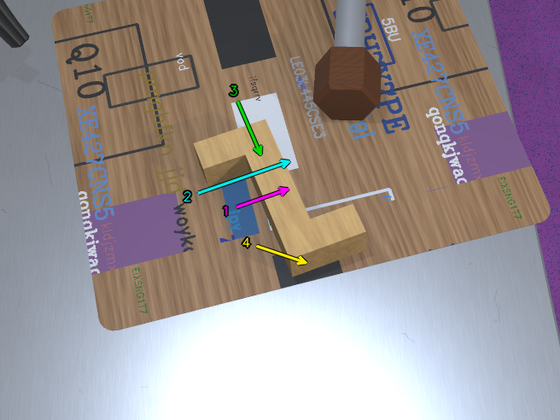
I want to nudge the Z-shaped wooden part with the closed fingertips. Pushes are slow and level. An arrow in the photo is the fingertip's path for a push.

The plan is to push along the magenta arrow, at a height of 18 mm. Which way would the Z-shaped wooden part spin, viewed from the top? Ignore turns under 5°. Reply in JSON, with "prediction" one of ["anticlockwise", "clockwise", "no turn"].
{"prediction": "no turn"}
